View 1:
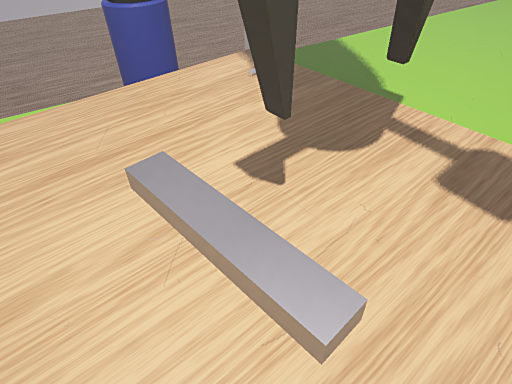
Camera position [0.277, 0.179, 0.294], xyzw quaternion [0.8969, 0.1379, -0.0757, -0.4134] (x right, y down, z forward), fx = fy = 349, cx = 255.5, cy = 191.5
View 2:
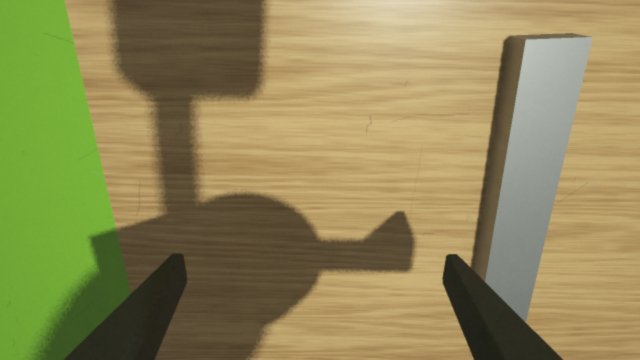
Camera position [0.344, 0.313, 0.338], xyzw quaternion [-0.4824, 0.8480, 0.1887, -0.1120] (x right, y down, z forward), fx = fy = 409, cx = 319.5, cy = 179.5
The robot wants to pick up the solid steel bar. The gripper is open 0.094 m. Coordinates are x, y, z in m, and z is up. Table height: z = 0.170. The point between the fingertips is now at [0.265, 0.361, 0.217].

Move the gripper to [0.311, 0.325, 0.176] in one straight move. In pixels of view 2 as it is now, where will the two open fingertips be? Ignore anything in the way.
[214, 82] and [452, 83]

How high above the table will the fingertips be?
0.006 m

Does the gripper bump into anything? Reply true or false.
false
